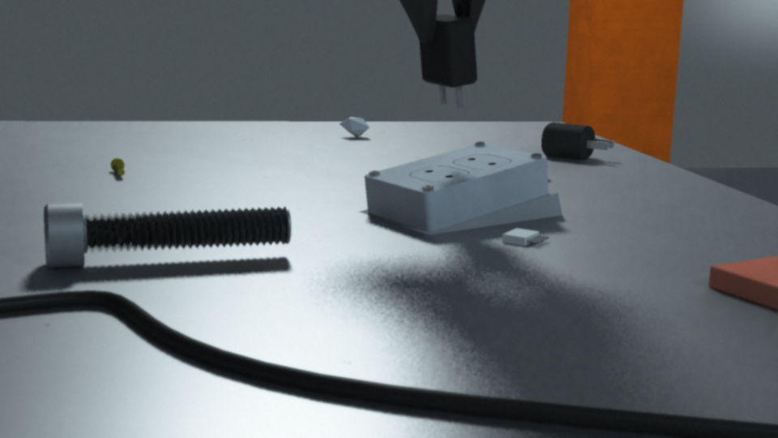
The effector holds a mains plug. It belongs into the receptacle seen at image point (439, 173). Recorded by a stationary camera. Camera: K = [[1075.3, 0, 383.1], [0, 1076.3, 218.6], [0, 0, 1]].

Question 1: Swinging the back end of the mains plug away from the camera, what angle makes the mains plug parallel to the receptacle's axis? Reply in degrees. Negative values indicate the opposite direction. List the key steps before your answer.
If it were straight, the mains plug would be seen about 78° from end-on
It's seen about 78° from end-on
Its back end leans 78 - 78 = 0°
Answer: 0
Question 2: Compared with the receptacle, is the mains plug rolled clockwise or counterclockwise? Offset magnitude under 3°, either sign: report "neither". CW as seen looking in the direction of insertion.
Clockwise
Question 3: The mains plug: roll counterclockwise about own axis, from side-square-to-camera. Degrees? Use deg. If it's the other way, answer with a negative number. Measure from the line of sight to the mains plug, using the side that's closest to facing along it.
32
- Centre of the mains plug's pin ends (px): (451, 106)
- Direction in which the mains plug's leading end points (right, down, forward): [0.09, 0.95, 0.30]
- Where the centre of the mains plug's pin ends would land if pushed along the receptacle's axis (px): (455, 157)
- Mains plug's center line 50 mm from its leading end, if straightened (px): (445, 25)
